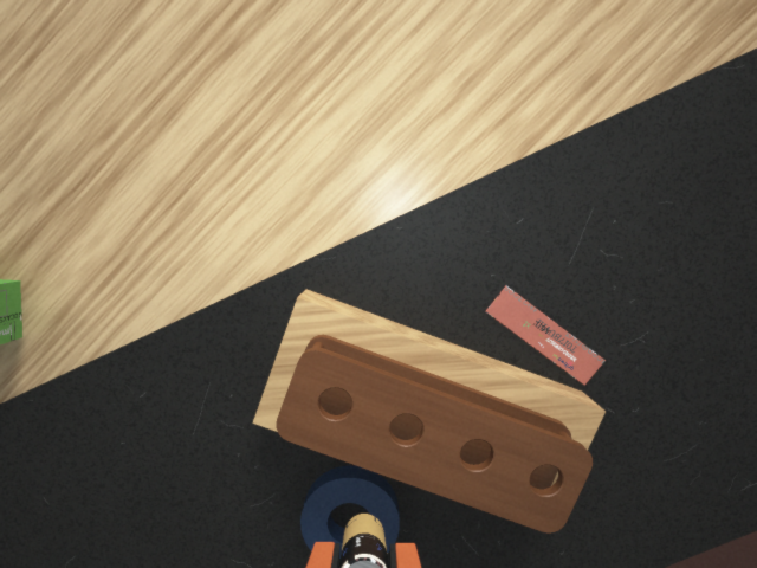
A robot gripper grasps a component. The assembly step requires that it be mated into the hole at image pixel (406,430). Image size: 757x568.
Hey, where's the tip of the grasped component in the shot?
x=364, y=535
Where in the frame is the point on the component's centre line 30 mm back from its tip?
x=364, y=562
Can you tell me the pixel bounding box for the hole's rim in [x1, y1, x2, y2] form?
[389, 414, 423, 445]
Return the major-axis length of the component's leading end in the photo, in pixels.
44 px
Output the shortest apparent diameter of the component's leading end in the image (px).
40 px
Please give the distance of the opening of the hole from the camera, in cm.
21.7 cm
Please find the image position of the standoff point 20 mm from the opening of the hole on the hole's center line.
x=409, y=452
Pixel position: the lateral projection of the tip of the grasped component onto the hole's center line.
x=414, y=487
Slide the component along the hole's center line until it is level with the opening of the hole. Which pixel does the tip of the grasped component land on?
x=367, y=468
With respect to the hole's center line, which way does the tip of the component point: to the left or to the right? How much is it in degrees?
Left, 3 degrees
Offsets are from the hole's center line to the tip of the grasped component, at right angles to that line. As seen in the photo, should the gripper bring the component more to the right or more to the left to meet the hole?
It should bring it more to the right.
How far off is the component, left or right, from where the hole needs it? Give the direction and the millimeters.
18 mm left
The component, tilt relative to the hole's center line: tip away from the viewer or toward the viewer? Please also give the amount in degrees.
Away, 23 degrees
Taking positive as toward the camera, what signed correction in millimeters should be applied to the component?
+18 mm
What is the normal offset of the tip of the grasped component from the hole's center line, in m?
0.025 m
